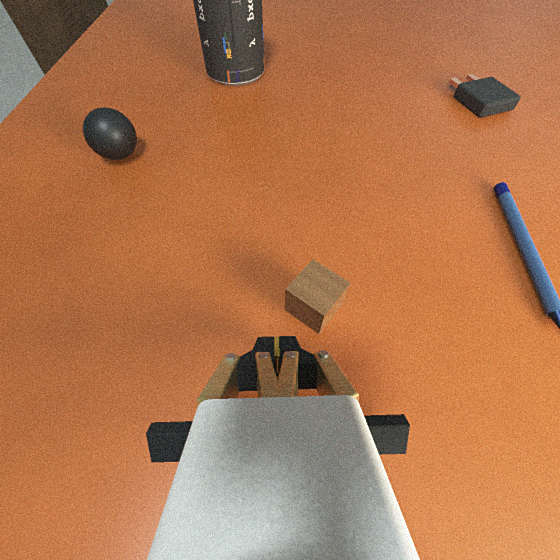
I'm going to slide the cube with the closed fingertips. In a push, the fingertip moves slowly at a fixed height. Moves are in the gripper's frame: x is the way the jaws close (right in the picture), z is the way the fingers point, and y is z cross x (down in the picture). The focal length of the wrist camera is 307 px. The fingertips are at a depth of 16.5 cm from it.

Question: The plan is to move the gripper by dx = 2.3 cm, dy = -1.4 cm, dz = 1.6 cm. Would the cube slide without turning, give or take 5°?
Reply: No.

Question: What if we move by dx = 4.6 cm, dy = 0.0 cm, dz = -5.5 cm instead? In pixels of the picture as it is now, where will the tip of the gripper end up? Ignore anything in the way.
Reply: (403, 420)

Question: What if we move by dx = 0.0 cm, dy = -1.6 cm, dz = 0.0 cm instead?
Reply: (276, 321)
